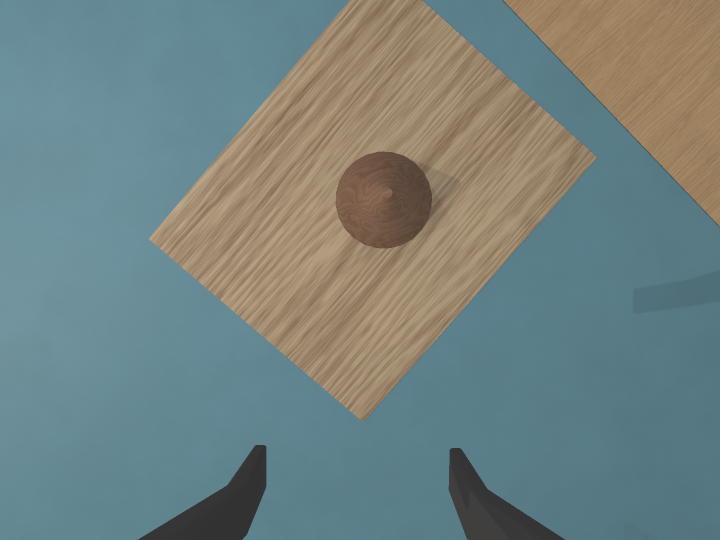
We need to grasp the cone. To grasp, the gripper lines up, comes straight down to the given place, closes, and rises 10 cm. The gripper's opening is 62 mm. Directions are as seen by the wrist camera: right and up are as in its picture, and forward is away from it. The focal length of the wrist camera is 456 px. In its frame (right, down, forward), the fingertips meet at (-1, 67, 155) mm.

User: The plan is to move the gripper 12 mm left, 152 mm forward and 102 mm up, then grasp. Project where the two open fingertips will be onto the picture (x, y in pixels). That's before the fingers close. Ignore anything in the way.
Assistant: (294, 217) and (386, 218)

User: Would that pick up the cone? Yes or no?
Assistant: No

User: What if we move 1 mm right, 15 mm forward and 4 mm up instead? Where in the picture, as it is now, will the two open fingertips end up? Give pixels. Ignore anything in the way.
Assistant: (277, 437) and (443, 440)

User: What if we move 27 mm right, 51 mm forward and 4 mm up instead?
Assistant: (349, 408) and (486, 410)

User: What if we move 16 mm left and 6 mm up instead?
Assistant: (218, 450) and (400, 453)

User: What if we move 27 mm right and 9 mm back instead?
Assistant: (344, 479) and (538, 482)
